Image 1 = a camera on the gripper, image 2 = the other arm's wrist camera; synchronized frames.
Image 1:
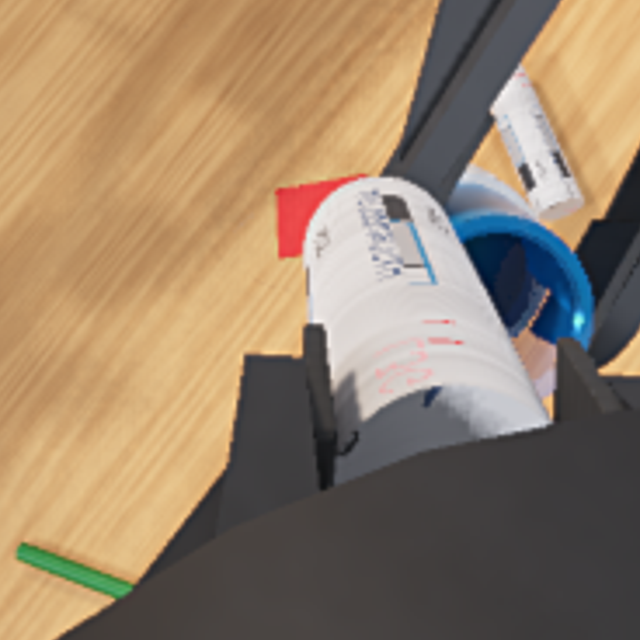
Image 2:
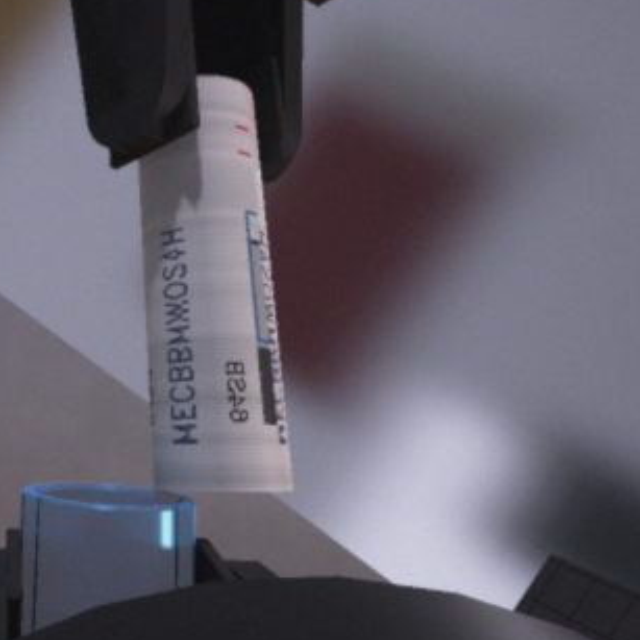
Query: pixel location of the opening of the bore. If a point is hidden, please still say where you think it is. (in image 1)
[500, 311]
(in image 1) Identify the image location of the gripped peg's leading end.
[379, 252]
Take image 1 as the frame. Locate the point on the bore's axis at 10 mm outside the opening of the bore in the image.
[518, 334]
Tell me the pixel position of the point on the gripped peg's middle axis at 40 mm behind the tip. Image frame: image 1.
[418, 391]
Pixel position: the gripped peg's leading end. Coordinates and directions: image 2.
[221, 488]
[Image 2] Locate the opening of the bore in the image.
[106, 493]
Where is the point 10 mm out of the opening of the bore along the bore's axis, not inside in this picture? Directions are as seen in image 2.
[108, 419]
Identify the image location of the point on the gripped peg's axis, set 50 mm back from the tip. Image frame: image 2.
[197, 166]
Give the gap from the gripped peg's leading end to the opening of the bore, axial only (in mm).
1 mm
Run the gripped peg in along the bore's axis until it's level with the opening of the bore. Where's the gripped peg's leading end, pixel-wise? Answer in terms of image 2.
[221, 497]
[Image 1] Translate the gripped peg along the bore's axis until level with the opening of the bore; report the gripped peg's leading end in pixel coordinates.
[379, 251]
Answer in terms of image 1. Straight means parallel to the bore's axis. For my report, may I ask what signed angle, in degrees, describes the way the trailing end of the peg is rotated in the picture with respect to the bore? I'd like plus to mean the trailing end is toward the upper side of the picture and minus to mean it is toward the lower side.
-6°
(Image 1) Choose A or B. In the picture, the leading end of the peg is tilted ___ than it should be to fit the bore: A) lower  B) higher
B
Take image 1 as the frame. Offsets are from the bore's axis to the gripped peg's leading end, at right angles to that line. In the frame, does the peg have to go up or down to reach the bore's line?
It has to go down in the frame.
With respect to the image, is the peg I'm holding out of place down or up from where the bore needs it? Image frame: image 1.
up
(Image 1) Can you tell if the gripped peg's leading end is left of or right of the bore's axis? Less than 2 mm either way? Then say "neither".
Left
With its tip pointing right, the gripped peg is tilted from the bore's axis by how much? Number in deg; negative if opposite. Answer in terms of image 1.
1
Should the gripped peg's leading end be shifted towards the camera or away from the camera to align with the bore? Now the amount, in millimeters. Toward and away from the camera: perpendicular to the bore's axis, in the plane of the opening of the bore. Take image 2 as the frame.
Towards, 6 mm
